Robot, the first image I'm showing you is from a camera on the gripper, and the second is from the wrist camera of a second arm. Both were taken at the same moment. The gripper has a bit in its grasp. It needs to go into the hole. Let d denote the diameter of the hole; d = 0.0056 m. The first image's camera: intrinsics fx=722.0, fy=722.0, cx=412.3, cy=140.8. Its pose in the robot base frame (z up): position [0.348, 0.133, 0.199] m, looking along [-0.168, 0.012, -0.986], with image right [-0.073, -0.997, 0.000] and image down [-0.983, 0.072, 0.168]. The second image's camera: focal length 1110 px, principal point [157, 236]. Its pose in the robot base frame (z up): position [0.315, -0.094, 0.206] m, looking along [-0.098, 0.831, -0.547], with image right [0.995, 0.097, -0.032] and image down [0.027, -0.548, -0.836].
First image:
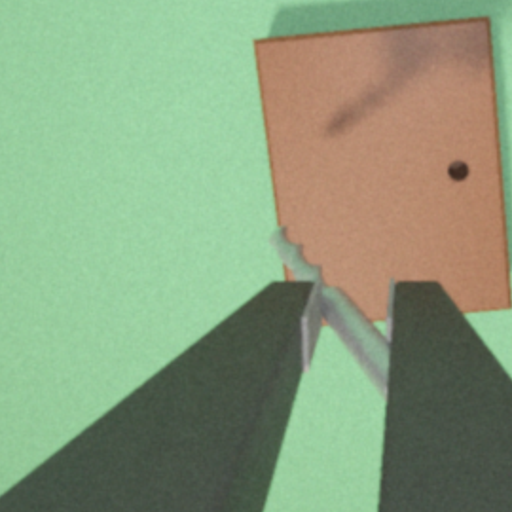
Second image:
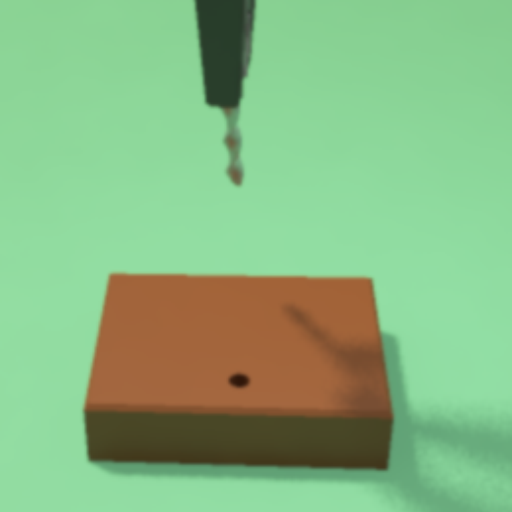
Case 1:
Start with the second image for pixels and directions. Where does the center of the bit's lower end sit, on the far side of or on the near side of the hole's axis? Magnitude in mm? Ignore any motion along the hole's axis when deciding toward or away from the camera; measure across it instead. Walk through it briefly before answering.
The second image: leading end at [235, 180], hole at [239, 380]
The first image: leading end at [278, 234], hole at [458, 171]
Let g be the gap along the axis, d the offset away from the second image's camera, and s the offset to the right in the second image
s ≈ -1.6 mm
In the second image it looks 53.2 mm out along the axis: 0.76 g + 0.65 d = 53.2
In the first image it looks -39.4 mm across the axis (right is positive): -0.98 d + 0.19 s = -39.4
Solving: g = 35.9 mm, d = 39.9 mm
=> Far side, 39.9 mm
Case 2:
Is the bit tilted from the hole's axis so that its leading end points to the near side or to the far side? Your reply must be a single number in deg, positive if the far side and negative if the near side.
23
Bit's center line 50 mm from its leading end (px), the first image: [355, 331]
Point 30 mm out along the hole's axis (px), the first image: [467, 200]
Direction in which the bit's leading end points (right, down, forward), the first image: [-0.39, -0.16, 0.91]
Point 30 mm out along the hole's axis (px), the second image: [240, 285]
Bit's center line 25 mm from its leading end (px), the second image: [230, 120]
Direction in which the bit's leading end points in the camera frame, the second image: [0.10, 0.56, 0.83]
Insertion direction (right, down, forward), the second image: [0.03, 0.84, 0.55]
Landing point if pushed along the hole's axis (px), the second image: [234, 289]
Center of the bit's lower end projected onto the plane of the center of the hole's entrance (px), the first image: [304, 193]
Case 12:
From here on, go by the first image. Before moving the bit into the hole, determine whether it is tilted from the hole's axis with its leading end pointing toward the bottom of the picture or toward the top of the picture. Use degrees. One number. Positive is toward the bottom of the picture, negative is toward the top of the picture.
0
